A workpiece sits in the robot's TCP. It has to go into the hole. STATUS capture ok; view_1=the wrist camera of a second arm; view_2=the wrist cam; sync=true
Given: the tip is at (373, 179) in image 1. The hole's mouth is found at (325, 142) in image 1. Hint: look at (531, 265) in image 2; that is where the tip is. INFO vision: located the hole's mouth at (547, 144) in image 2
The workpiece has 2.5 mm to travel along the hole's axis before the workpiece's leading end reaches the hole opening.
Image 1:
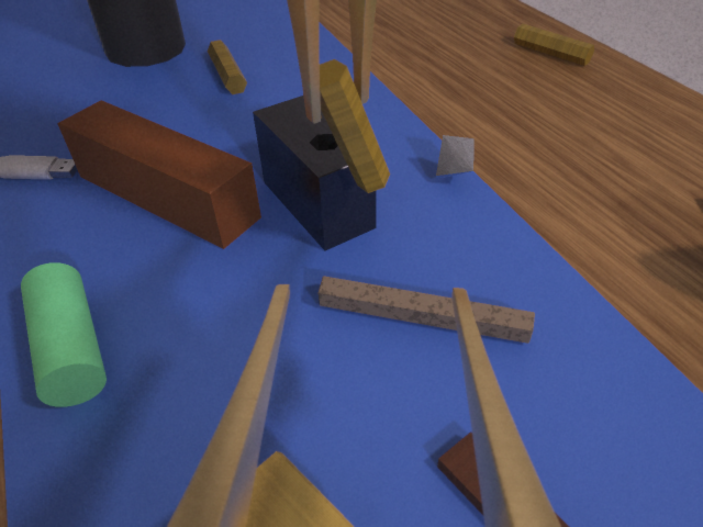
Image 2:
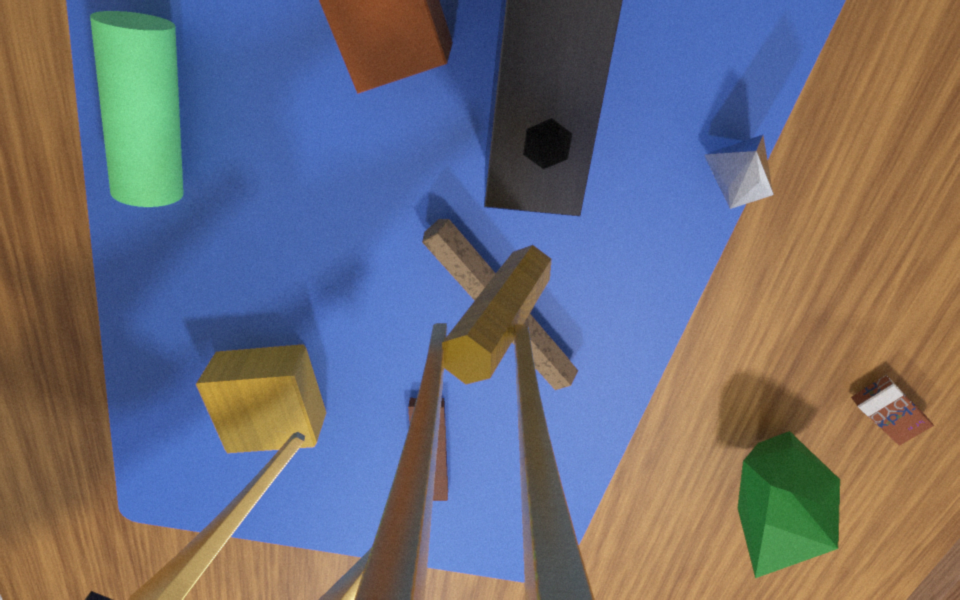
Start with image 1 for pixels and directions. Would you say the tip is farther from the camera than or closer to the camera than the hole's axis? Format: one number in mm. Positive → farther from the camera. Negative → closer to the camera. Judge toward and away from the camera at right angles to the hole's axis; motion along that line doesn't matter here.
-33.1
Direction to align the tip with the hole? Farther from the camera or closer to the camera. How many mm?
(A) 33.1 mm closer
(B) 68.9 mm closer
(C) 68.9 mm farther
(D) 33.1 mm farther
D
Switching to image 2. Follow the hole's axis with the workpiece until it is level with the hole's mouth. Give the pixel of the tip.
(530, 262)
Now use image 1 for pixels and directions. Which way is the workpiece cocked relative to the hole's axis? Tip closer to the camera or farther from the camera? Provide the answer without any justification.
Farther
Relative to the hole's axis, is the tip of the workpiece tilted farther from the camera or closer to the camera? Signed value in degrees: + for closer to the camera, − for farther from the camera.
-10
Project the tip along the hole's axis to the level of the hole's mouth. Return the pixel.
(373, 184)
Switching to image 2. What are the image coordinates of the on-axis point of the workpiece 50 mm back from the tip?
(476, 346)
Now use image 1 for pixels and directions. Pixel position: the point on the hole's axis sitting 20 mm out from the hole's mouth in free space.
(323, 103)
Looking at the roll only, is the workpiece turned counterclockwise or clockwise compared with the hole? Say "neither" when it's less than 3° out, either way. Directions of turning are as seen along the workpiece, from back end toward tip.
Counterclockwise
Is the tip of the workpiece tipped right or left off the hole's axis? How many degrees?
Right, 17°
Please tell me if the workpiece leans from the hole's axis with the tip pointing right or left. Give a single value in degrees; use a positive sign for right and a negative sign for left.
17
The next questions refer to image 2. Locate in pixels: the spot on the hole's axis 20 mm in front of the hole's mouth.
(553, 168)
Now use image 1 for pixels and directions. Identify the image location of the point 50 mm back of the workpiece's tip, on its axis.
(333, 88)
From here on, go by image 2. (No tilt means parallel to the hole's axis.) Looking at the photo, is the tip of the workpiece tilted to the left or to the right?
To the right.
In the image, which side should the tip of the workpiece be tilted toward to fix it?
Left
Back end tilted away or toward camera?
toward
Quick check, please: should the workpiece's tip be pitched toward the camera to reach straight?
Yes
